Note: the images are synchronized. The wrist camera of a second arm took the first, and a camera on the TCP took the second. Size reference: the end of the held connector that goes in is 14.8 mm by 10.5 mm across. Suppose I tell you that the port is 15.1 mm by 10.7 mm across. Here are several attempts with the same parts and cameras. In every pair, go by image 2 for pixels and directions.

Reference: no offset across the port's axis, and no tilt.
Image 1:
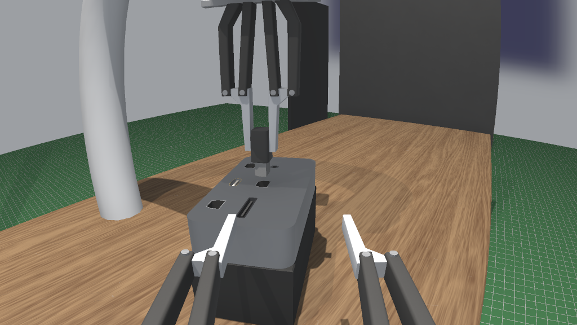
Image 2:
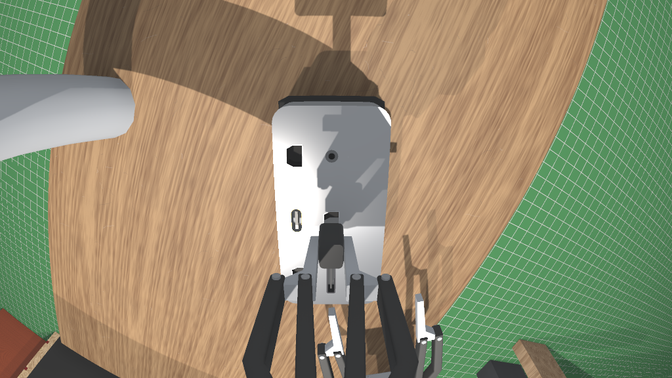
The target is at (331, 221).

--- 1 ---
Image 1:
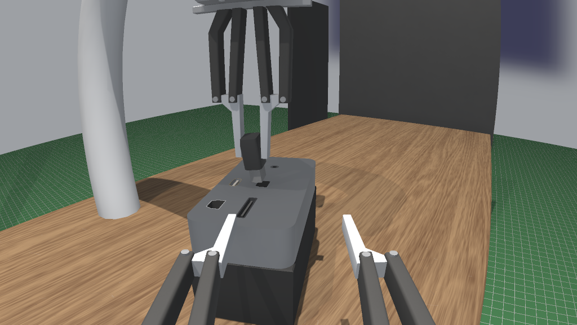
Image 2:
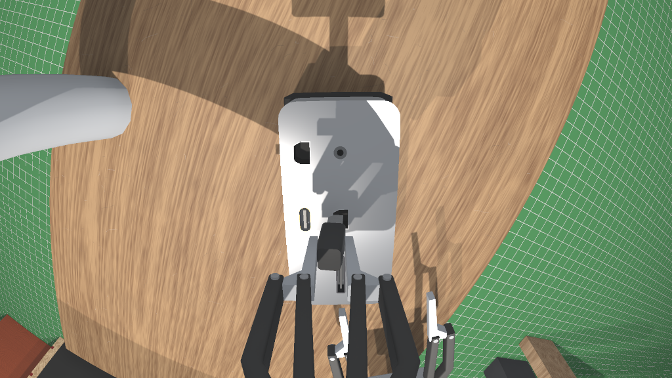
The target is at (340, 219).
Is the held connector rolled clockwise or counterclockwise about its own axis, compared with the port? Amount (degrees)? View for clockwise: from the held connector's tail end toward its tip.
clockwise, 1.2 deg
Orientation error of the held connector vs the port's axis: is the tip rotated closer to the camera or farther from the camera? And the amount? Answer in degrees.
closer, 6.9 deg
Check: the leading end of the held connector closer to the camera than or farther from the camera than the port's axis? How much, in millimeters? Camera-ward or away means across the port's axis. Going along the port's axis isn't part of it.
farther, 1 mm
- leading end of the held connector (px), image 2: (335, 223)
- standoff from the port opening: 5 mm

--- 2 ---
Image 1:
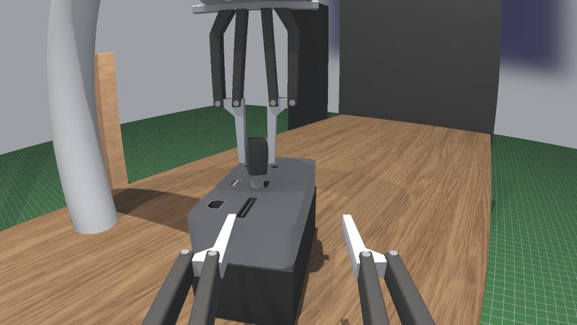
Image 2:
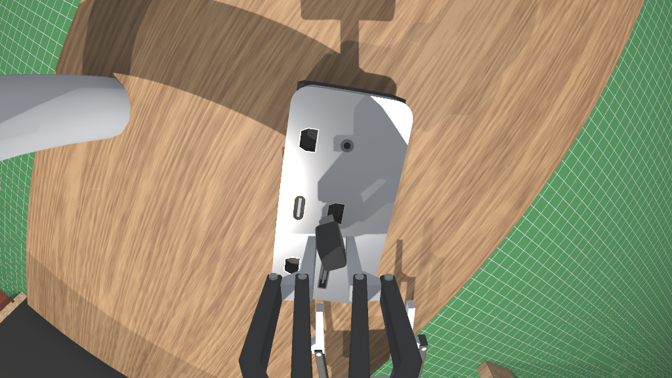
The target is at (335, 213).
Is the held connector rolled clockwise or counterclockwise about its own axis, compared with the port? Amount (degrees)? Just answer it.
counterclockwise, 24.7 deg
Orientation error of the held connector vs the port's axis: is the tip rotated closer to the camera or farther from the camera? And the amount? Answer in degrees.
closer, 4.5 deg
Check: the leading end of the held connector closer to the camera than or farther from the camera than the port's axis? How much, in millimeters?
farther, 8 mm
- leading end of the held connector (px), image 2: (328, 224)
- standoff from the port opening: 2 mm

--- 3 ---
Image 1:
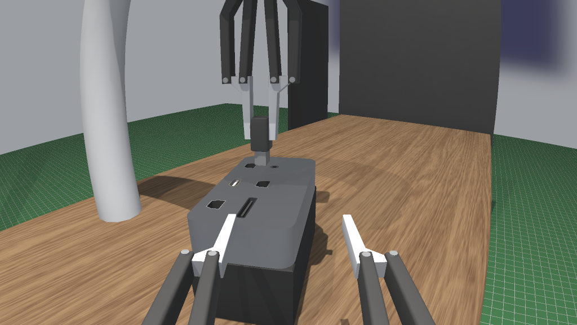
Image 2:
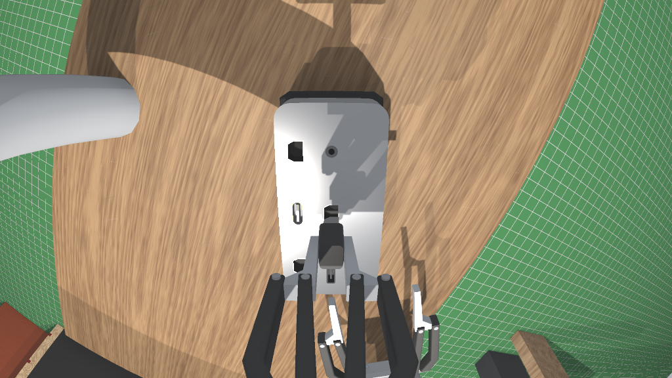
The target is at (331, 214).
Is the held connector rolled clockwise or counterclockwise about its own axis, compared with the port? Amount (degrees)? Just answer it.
0.0 deg
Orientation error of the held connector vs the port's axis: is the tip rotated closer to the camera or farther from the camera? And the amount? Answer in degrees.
farther, 0.1 deg
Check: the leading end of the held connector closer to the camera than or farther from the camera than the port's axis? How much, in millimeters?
0 mm
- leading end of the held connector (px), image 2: (331, 226)
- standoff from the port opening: 19 mm

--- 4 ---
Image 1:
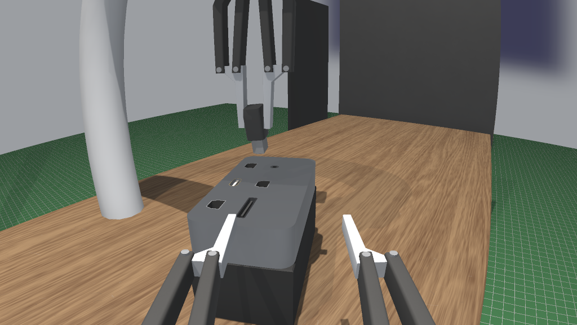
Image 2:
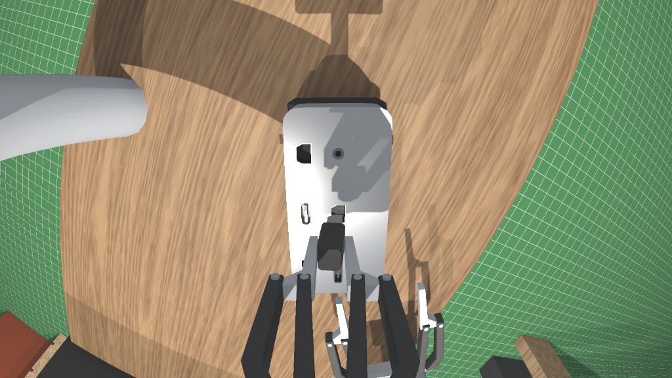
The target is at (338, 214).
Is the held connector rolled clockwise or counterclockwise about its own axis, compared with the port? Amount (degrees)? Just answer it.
clockwise, 0.7 deg
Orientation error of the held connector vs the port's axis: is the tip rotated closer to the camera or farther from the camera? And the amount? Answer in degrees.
closer, 7.7 deg
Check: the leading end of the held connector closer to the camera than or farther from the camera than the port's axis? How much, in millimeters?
closer, 6 mm
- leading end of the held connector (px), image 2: (335, 223)
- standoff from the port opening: 29 mm

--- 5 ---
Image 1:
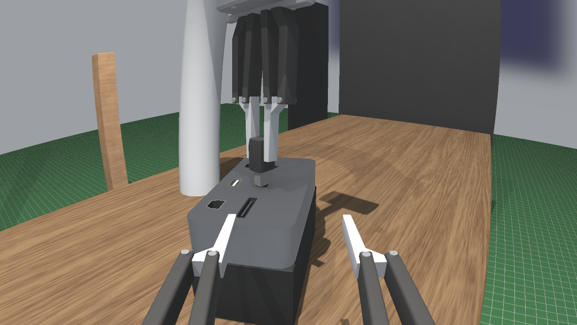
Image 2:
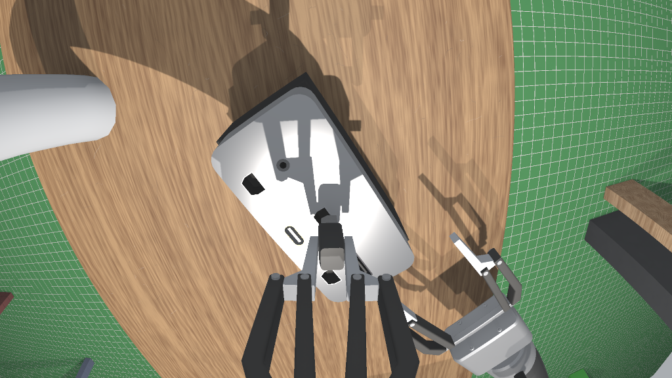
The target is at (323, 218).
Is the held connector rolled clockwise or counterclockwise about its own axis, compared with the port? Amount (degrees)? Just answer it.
clockwise, 32.9 deg
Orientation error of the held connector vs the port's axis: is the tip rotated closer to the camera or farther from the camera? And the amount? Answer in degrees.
0.0 deg
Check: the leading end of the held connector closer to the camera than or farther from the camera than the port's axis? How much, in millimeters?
farther, 3 mm
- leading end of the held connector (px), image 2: (328, 224)
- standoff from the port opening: 2 mm
